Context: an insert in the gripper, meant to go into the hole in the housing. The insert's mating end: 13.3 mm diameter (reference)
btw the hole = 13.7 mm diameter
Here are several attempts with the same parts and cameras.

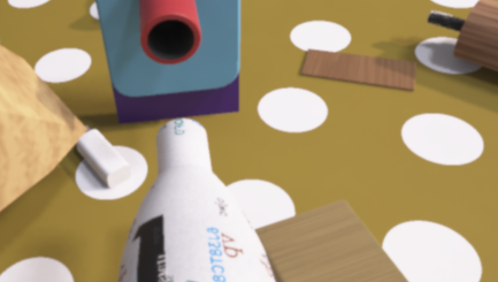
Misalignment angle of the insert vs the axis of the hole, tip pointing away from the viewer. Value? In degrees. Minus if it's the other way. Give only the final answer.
0
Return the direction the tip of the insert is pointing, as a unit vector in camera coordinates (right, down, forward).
[-0.02, -0.68, 0.74]

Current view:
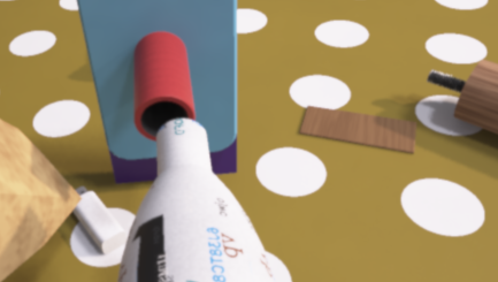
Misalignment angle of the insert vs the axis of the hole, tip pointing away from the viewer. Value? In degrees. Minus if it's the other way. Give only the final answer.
-2
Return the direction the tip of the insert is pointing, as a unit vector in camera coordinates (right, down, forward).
[-0.02, -0.68, 0.74]

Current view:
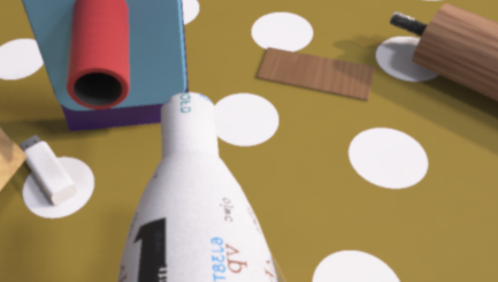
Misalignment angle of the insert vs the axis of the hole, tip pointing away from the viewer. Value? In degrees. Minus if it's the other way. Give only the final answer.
-3
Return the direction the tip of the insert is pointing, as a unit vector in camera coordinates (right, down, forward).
[0.00, -0.81, 0.58]

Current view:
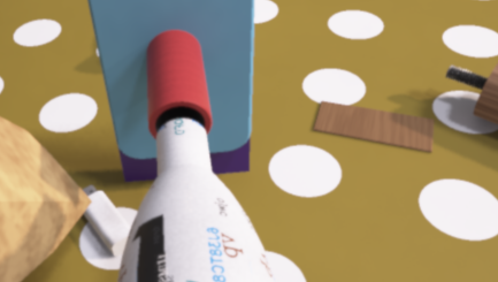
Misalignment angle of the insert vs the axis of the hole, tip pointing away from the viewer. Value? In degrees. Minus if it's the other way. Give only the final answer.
0
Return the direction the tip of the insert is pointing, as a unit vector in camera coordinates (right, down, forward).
[-0.02, -0.68, 0.74]

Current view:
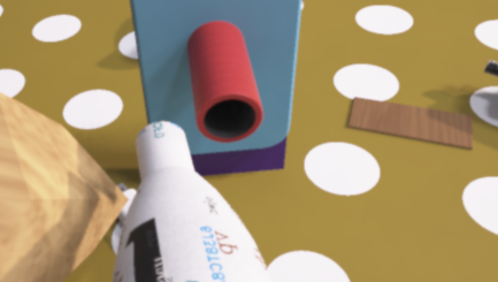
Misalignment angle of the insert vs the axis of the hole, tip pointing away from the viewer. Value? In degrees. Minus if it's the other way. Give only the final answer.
0
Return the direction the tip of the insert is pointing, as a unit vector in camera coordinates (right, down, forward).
[-0.13, -0.66, 0.74]

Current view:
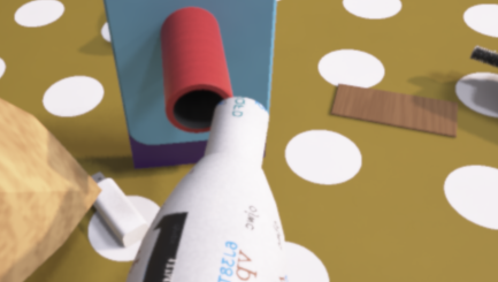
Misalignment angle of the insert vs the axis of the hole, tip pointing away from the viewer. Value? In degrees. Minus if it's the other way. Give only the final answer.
-6
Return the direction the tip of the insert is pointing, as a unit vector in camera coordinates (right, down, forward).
[0.24, -0.79, 0.57]

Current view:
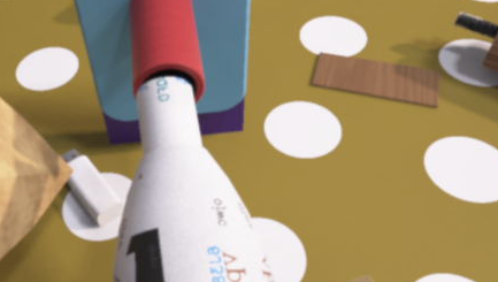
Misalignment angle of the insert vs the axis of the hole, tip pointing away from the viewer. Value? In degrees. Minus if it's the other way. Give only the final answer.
-15
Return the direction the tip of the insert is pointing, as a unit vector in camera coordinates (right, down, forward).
[-0.12, -0.89, 0.44]

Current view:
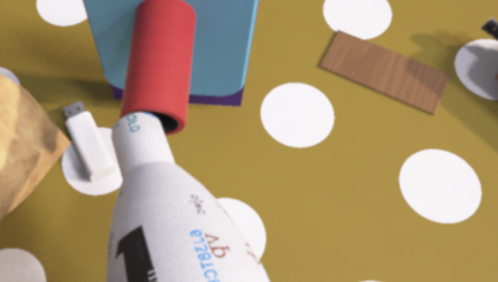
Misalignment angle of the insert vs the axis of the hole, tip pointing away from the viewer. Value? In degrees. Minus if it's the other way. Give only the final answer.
21
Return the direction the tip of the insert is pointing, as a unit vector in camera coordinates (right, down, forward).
[-0.24, -0.71, 0.66]
